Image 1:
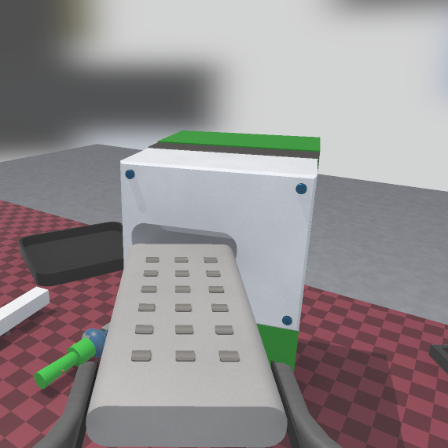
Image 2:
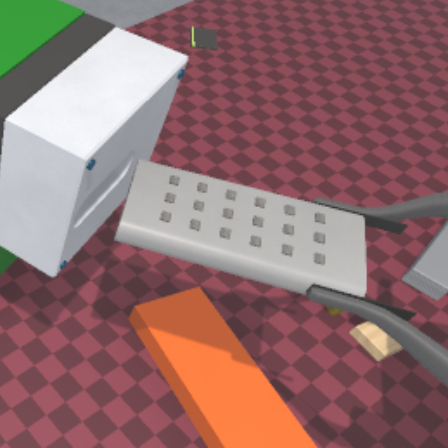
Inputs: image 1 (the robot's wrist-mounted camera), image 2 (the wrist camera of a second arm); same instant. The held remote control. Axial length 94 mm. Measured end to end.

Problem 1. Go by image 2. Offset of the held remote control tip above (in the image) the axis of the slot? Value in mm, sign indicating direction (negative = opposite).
0.6
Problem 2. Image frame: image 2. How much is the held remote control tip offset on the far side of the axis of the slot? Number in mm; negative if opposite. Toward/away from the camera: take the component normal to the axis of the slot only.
2.7
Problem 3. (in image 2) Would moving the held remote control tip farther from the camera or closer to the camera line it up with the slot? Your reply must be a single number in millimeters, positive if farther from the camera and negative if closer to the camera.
-2.7
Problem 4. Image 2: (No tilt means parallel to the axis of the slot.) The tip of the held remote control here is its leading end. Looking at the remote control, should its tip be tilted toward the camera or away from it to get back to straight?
away
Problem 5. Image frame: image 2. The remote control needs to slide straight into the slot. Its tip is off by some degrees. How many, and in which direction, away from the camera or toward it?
13 degrees, toward the camera.
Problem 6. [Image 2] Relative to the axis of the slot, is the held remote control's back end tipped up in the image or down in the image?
up
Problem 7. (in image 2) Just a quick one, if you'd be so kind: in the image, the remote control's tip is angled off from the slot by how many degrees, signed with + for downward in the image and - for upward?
+12°
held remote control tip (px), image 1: (180, 256)
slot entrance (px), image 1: (182, 244)
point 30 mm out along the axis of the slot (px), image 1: (160, 272)
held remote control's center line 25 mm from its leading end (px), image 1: (181, 283)
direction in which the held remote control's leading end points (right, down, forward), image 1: [0.00, -0.32, 0.95]
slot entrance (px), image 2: (104, 188)
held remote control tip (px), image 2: (126, 198)
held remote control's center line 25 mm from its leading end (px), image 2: (184, 213)
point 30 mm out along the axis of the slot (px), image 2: (166, 220)
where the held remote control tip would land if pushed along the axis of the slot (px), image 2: (106, 187)
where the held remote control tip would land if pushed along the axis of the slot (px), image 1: (187, 248)
